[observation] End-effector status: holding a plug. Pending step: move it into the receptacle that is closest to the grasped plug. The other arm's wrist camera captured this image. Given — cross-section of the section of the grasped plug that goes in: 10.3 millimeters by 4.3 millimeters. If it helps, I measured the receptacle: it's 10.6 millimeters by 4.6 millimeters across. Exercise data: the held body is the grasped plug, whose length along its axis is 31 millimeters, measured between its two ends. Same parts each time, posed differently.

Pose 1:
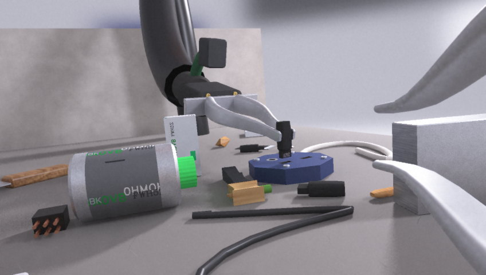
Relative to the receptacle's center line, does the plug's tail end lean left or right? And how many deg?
0 deg

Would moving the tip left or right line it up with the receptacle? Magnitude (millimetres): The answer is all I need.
0.0 mm

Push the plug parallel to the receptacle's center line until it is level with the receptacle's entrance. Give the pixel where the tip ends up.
(285, 162)

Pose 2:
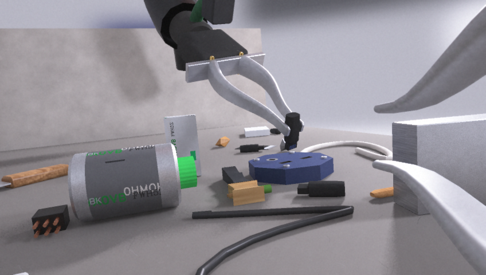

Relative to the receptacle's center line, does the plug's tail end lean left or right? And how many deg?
right, 6 deg

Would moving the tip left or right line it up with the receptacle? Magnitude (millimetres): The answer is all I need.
left, 5.2 mm

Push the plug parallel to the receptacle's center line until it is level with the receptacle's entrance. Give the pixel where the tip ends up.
(291, 161)

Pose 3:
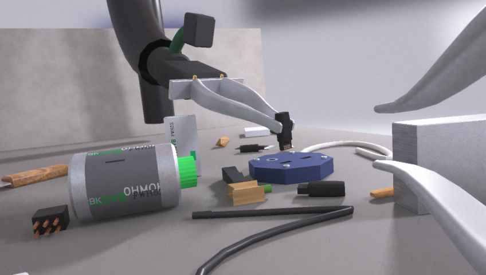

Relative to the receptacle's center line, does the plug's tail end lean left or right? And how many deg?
left, 3 deg

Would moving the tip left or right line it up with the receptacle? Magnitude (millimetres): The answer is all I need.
left, 0.9 mm

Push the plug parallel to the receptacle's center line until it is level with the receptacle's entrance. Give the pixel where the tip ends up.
(286, 163)
